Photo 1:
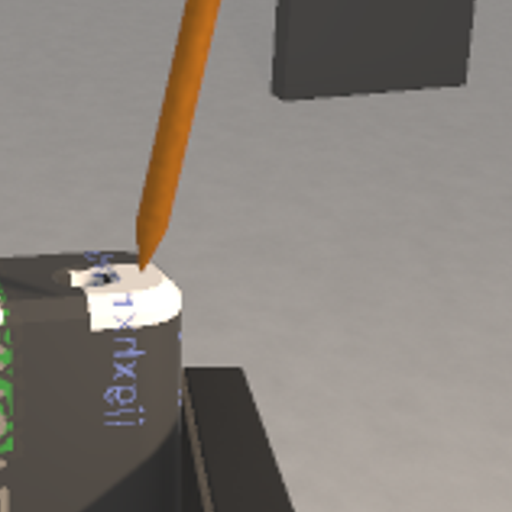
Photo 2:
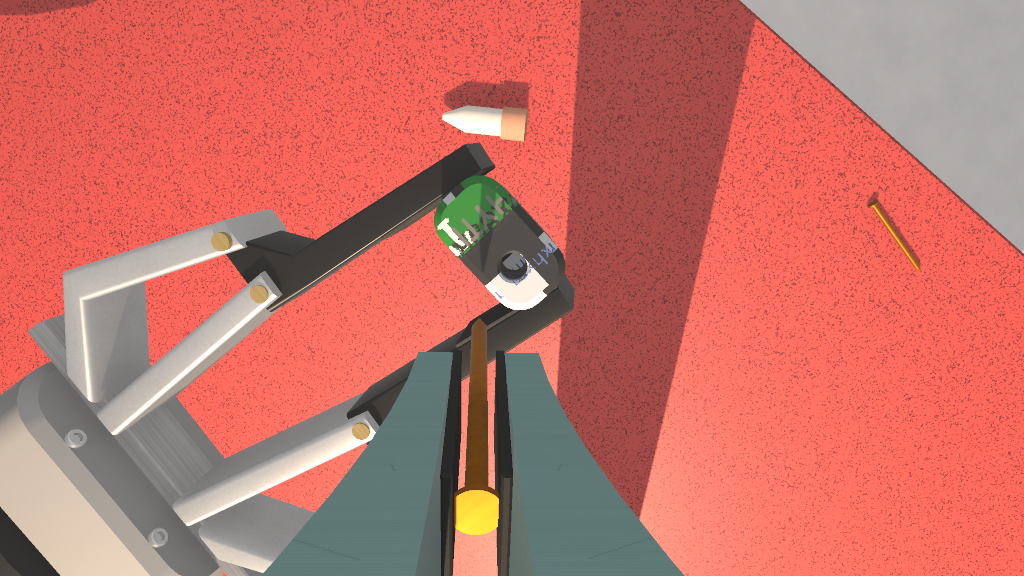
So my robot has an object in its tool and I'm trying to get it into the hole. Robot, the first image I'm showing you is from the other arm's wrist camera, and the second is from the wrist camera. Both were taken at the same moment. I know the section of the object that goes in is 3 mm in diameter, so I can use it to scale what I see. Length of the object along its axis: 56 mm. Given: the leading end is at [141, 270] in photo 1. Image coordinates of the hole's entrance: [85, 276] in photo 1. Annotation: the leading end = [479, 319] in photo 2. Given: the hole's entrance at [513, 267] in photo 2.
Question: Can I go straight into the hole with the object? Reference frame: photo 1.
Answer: No. Tilt the object's rear end 12° to the left and 4° further from the camera, pivoting on its leading end. Shift the object 5 mm to the left and 11 mm further from the camera. Then push it straight in.
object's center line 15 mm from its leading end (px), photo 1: [176, 118]
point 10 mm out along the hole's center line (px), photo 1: [84, 181]
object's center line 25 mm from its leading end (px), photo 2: [478, 380]
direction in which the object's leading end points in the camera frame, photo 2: [-0.04, -0.36, 0.93]
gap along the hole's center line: 4 mm
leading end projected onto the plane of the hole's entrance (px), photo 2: [480, 315]
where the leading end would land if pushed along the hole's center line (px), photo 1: [141, 315]
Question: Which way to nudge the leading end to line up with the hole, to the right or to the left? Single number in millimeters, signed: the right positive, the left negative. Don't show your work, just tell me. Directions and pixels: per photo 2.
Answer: +7
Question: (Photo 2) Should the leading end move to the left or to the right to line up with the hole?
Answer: right
